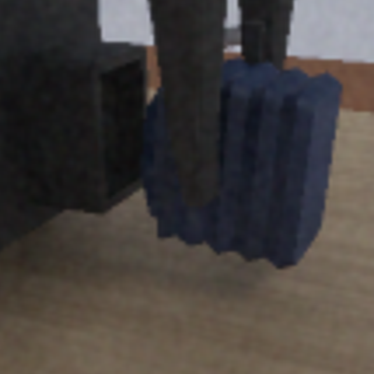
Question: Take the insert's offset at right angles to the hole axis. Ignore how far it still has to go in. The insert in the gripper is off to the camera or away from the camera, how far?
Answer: To the camera, 7.8 mm.

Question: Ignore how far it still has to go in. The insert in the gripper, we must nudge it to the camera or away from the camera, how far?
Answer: Away from the camera, 7.8 mm.

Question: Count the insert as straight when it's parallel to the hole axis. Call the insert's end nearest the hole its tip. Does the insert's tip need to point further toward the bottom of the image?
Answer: Yes

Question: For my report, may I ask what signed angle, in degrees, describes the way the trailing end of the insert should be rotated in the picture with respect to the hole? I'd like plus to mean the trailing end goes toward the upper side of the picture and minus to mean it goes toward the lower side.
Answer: +5°

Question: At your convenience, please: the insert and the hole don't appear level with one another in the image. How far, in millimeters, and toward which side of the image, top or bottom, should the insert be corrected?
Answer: Toward the top, 1.6 mm
